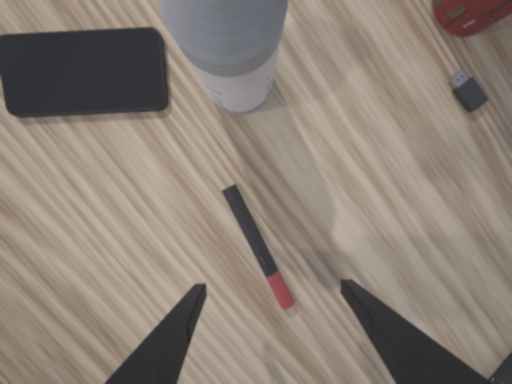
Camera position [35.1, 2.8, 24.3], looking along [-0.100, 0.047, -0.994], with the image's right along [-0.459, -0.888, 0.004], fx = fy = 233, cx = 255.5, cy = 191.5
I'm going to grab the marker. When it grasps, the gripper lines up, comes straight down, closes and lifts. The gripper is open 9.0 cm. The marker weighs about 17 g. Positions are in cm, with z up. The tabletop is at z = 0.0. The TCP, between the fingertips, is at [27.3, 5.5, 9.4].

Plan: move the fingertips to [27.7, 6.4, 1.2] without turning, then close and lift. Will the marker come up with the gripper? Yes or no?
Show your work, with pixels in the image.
Open fingertips: [213, 248] and [301, 245]
Their height above the table: 1.2 cm
Way in: clear.
The fingers overlap it by 0.4 cm from their tips.
They meet a corner or a slope.
That's too steep for friction to hold.
Answer: No
